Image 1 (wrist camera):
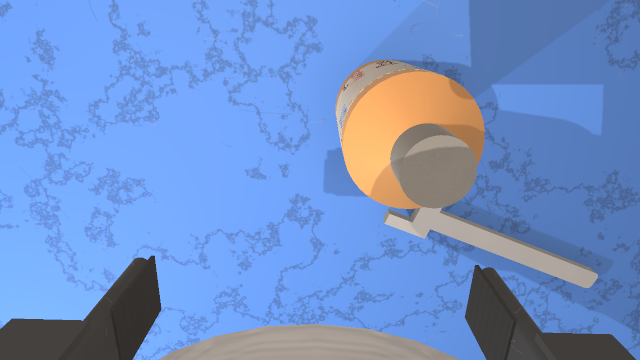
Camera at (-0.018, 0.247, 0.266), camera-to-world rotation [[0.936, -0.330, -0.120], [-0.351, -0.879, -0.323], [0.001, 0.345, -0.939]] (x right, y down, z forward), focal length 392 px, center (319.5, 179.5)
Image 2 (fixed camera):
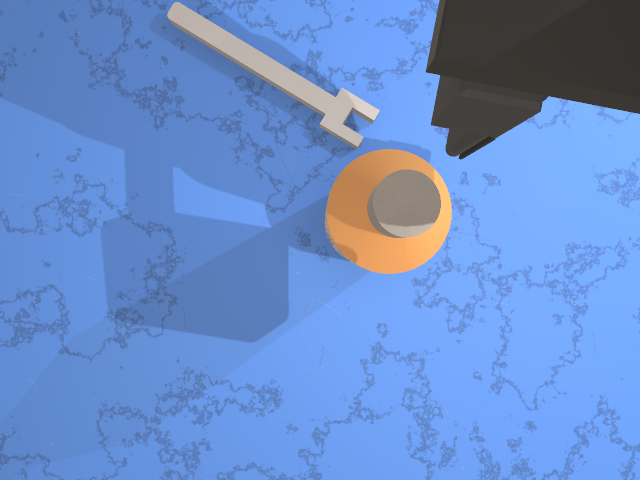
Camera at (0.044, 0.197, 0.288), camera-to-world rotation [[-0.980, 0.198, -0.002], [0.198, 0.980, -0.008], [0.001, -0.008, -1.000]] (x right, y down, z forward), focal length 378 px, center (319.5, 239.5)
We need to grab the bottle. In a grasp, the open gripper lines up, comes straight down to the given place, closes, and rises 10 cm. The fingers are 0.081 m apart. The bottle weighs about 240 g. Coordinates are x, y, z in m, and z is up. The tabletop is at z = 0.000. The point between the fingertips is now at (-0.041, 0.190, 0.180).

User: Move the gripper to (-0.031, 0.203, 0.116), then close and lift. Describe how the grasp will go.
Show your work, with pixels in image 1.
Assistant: Open fingertips: (227, 153) and (430, 159)
Their height above the table: 0.116 m
Way in: a finger hits the bottle at (446, 151).
Answer: A finger hits the bottle on the way in.
